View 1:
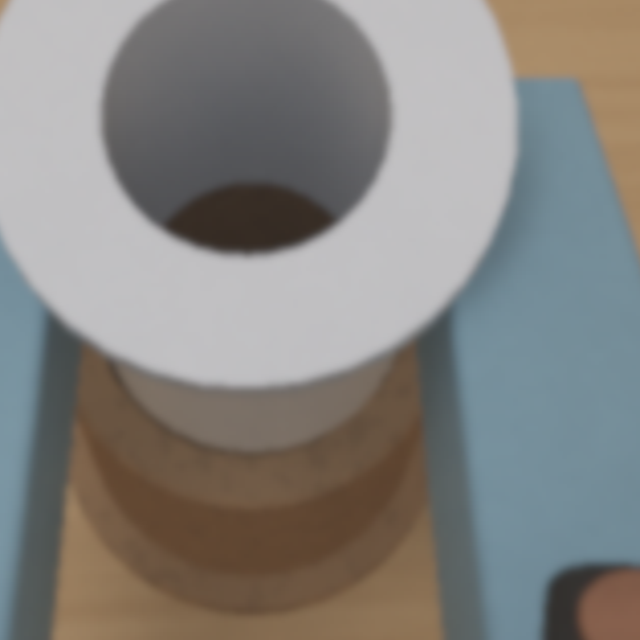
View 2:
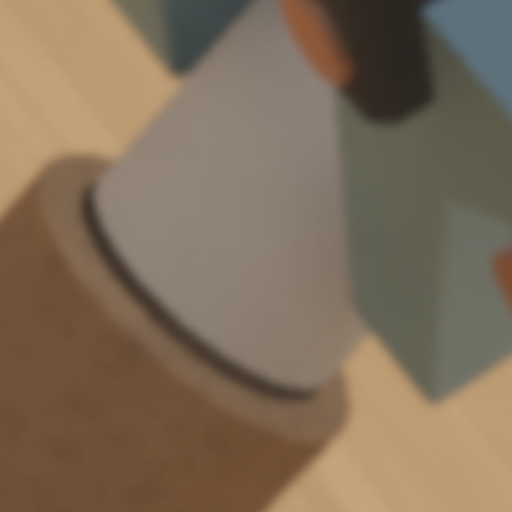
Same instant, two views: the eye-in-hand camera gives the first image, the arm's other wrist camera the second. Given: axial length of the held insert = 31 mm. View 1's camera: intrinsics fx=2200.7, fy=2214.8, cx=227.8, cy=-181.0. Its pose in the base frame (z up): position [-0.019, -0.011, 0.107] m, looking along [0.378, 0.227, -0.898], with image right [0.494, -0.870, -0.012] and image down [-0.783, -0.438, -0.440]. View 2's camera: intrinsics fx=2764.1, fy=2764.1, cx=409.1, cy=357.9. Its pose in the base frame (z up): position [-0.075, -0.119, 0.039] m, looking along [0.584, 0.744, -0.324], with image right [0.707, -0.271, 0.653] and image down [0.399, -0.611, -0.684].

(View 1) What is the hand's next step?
It's lined up and straight, so push it straight in.
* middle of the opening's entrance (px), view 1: [250, 297]
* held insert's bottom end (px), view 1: [252, 292]
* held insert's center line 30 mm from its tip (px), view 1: [246, 121]
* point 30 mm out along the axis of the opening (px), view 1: [247, 128]
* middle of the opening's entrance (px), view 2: [202, 289]
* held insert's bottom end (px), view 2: [216, 277]
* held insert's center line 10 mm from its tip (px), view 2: [329, 152]
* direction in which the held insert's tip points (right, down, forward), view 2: [-0.65, 0.69, 0.32]
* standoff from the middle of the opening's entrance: 1.1 mm
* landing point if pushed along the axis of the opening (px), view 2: [204, 291]
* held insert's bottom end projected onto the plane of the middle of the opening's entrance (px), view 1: [252, 297]
